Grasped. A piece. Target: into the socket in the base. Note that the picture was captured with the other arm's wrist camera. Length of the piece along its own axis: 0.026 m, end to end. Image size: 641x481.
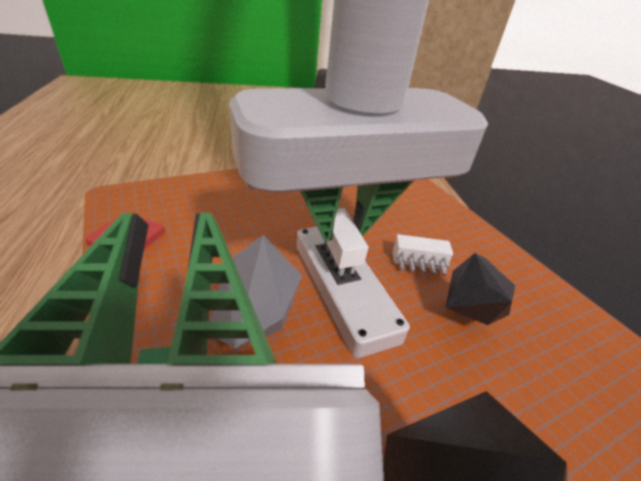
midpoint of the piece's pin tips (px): x=338, y=256
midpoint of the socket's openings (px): x=337, y=260
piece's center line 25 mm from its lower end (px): x=343, y=229
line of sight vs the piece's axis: 47°
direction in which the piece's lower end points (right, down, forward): [-0.11, 0.75, 0.66]
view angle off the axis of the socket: 48°
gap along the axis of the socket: 4 mm
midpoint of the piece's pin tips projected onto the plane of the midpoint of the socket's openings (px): x=337, y=260
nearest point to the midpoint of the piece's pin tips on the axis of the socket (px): x=338, y=256

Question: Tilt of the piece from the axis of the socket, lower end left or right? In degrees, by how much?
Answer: left, 2°

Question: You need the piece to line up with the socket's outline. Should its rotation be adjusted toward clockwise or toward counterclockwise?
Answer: It should be adjusted toward counterclockwise.

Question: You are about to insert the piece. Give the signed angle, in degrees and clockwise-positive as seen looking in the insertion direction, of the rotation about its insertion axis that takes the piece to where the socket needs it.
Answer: -3°

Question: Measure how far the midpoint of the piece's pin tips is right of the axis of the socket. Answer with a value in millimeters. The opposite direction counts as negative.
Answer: 0
